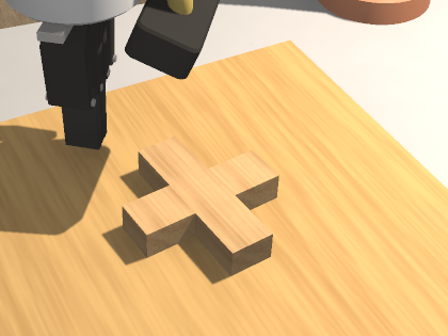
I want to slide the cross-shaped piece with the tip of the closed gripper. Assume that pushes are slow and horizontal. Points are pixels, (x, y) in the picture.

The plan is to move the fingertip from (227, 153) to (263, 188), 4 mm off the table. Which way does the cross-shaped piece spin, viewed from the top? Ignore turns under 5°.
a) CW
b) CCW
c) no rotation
a
